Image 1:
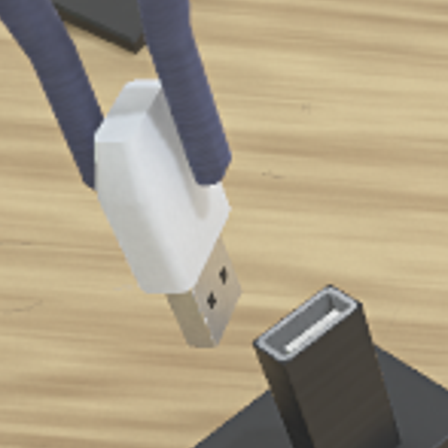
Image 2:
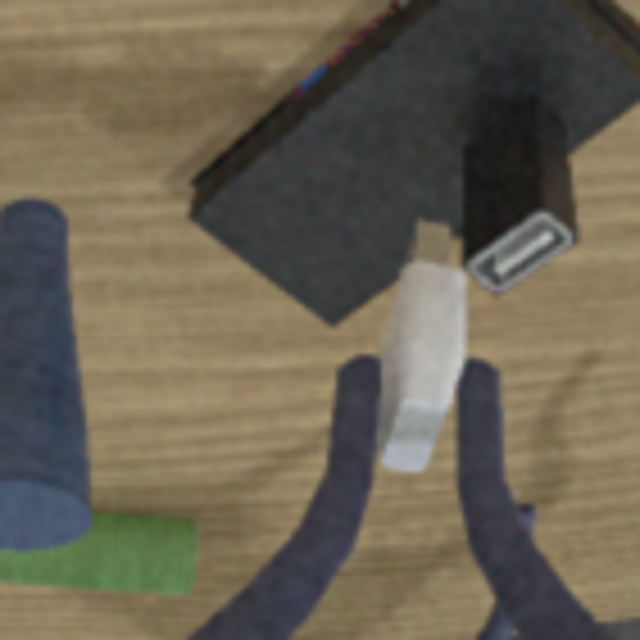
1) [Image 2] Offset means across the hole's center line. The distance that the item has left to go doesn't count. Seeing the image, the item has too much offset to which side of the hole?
The left

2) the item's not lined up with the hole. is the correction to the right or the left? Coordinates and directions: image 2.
to the right

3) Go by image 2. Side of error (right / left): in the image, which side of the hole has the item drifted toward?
Left

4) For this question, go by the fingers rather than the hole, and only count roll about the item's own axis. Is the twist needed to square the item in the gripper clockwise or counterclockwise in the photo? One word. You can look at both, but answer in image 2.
counterclockwise

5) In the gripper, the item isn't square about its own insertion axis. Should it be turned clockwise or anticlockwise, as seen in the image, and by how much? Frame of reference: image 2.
anticlockwise, 12°

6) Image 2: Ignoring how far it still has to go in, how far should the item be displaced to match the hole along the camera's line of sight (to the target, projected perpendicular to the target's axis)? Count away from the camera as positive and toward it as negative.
+1.3 mm

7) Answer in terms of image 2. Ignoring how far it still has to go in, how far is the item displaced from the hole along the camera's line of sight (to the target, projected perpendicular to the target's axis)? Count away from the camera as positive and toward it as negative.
-1.3 mm

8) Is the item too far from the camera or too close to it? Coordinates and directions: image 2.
Too close to the camera, by 1.3 mm.

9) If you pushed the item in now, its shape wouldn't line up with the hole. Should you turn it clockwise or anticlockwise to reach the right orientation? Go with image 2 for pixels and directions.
Turn it clockwise.
